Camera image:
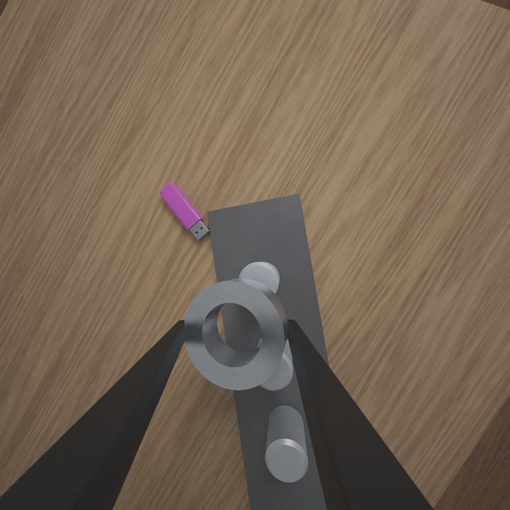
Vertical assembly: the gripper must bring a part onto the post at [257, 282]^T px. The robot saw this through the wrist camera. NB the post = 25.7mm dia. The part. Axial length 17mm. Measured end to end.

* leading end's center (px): (242, 324)
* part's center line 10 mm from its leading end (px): (236, 329)
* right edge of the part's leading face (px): (288, 328)
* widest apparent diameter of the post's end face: 35 px
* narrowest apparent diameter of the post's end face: 34 px
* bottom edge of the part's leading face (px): (242, 371)
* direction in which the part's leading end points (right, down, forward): [0.25, 0.03, 0.97]
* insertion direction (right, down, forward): [0.14, 0.03, 0.99]
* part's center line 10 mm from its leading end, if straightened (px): (238, 330)
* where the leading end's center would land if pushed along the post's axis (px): (246, 317)
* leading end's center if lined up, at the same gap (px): (254, 285)
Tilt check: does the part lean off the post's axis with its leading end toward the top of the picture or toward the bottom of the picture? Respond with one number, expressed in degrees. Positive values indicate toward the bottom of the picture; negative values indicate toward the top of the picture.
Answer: 0.3
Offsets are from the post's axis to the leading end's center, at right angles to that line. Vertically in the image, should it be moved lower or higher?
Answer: Higher
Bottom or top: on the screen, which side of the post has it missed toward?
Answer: bottom
